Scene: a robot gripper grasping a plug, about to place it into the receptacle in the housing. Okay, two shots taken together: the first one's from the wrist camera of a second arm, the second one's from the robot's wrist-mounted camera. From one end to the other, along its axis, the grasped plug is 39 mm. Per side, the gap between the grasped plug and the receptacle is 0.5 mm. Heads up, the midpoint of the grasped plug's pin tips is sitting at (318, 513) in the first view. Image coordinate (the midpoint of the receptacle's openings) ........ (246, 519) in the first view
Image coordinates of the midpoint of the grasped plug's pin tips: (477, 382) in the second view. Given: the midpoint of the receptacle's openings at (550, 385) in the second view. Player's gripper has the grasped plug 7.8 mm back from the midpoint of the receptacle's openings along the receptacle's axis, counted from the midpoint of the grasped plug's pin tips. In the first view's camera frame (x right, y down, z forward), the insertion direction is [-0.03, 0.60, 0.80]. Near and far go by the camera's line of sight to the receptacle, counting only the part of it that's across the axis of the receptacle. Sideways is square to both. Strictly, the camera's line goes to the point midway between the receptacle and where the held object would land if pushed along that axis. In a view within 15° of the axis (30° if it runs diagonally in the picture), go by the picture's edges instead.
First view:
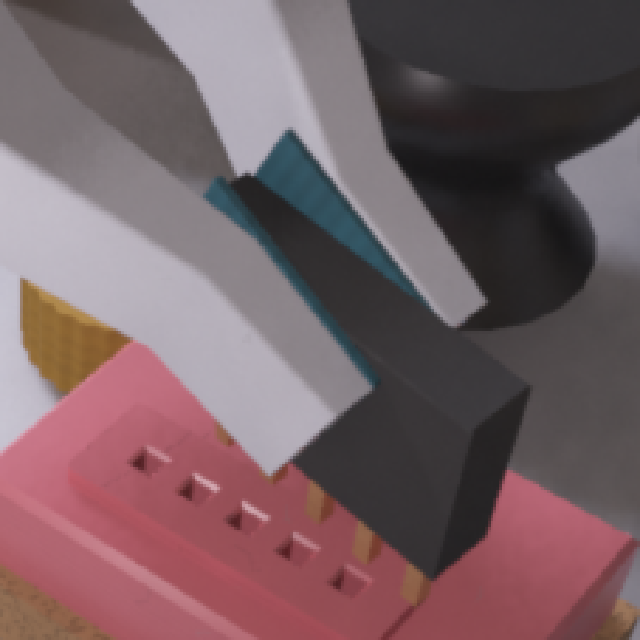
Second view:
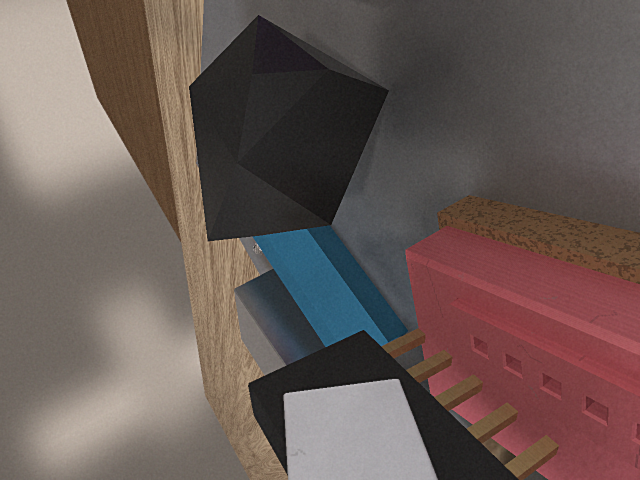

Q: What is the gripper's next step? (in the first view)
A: Swing the plug's tail end 7° away from the camera, pivoting on its leading end. Roll it 9° counterclockwise, as seen from its tail end. Move the plug 8.8 mm left and 4.5 mm away from the camera. Then slide it straight in.
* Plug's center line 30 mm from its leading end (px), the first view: (345, 351)
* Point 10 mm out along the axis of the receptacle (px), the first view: (254, 464)
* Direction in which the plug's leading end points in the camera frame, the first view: [0.02, 0.50, 0.86]
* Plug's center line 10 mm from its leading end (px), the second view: (438, 405)
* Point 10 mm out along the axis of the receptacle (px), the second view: (514, 417)
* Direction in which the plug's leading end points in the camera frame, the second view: [0.86, -0.30, 0.42]
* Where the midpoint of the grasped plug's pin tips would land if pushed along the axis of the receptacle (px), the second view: (503, 361)
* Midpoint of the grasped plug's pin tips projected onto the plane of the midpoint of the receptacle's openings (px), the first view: (310, 556)
